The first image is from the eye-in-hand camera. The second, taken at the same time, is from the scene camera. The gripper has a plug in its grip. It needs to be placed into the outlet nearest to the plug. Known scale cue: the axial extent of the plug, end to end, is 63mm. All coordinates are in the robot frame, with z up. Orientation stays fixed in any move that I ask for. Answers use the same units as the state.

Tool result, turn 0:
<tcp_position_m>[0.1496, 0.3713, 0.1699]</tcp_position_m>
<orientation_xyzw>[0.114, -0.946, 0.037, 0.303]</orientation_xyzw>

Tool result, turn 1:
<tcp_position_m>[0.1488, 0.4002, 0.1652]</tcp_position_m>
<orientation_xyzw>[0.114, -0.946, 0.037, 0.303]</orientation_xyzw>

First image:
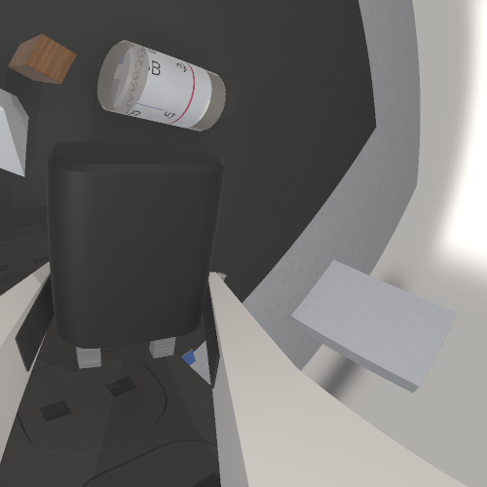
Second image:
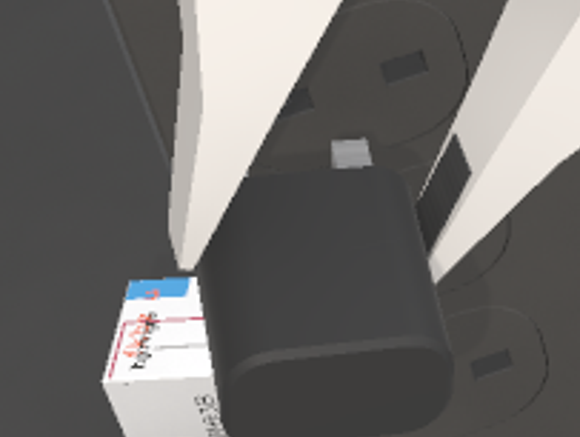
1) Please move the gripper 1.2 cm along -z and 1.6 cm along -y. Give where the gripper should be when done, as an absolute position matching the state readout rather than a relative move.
[0.1488, 0.3842, 0.1532]
